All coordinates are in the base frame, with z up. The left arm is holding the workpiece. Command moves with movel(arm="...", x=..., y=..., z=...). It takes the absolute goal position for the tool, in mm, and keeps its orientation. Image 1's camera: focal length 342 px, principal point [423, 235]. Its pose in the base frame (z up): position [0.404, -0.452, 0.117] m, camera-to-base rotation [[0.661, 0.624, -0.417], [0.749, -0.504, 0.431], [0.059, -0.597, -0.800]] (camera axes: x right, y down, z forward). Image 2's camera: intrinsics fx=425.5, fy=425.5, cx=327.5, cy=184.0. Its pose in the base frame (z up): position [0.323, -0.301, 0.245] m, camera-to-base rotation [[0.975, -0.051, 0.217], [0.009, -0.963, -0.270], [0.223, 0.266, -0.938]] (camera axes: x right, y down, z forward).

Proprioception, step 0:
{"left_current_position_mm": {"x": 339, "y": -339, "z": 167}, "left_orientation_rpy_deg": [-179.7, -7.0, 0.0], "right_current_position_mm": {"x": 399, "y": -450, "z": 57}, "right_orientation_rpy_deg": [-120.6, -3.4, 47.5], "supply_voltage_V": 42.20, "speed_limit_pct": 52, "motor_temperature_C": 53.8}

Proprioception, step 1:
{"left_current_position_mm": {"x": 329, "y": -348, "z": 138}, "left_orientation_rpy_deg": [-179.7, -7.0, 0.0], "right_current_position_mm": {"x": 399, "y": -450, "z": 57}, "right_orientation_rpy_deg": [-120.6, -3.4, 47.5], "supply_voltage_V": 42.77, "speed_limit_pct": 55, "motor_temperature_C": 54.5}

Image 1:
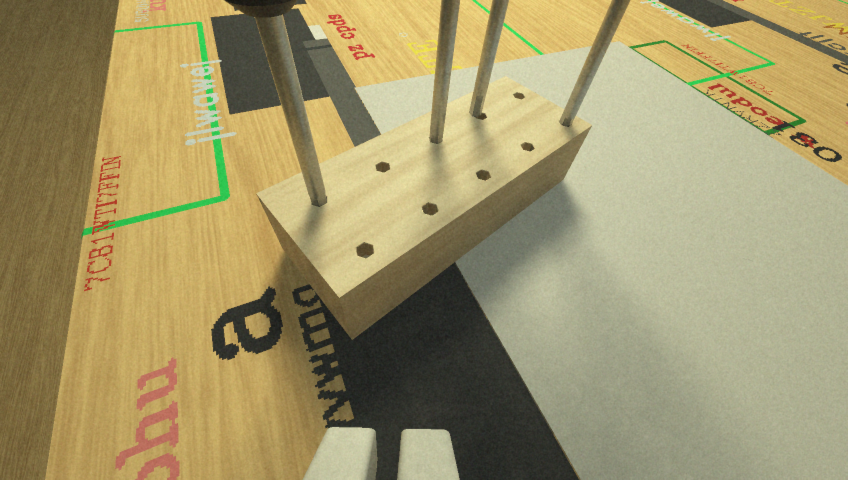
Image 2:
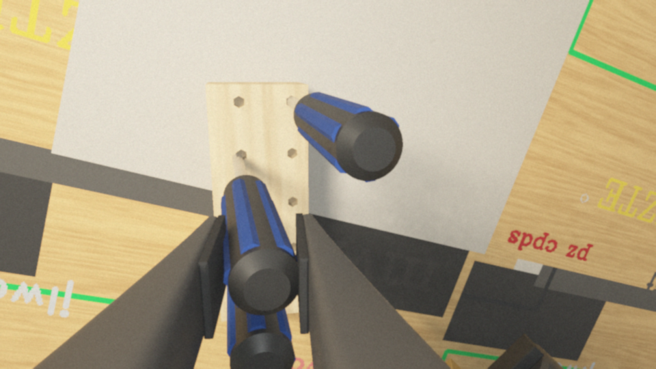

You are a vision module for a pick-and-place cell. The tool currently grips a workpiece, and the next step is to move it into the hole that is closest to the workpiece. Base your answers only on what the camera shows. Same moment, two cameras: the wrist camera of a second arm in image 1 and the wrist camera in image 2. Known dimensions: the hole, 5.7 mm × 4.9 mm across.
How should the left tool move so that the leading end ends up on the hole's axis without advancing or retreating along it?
movel(arm="left", x=331, y=-347, z=138)
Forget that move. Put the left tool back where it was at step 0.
movel(arm="left", x=339, y=-339, z=167)
